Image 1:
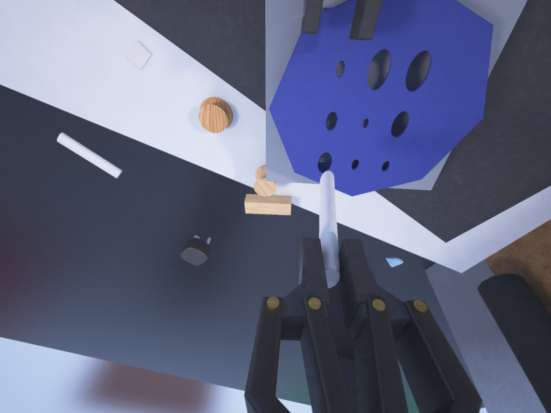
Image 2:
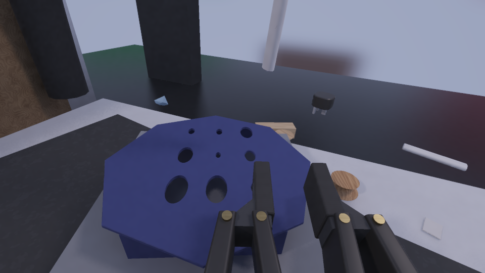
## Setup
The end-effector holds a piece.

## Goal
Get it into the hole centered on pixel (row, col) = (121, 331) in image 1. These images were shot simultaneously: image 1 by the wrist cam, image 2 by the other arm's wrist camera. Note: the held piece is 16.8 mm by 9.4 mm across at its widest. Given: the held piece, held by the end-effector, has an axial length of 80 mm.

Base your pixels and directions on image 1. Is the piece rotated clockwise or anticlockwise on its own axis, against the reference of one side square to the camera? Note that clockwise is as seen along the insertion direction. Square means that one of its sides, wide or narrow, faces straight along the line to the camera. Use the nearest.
Clockwise
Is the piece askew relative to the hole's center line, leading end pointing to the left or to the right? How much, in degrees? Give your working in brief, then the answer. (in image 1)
Leading end at (326, 180)
50 mm back along its center line: (328, 232)
If it were straight, that would be at (334, 232)
The difference has a component of 6.0 px to the left
At about 1.86 px/mm, that's 6.0 / 1.86 = 3.2 mm
Its rear end leans asin(3.2 / 50) = 4° that way, so its leading end points to the right
Answer: Right, 4 degrees
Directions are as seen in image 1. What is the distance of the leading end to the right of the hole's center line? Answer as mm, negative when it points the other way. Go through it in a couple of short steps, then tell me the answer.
Leading end at (326, 180), hole at (331, 121)
Gap along the axis ≈ 78.2 mm
Pushed straight in, it lands at (320, 132)
Its miss has a component of 13.3 px to the left
Scale that way ≈ 1.14 px/mm
Offset = 13.3 / 1.14 = 11.7 mm
Answer: -11.7
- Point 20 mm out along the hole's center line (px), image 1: (333, 131)
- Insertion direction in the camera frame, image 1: [0.07, -0.65, 0.76]
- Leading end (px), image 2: (267, 69)
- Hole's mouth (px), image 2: (250, 155)
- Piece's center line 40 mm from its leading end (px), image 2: (278, 11)
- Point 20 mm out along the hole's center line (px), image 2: (251, 137)
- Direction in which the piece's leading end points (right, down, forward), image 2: [-0.13, 0.85, 0.52]
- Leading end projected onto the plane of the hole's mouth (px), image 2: (258, 149)
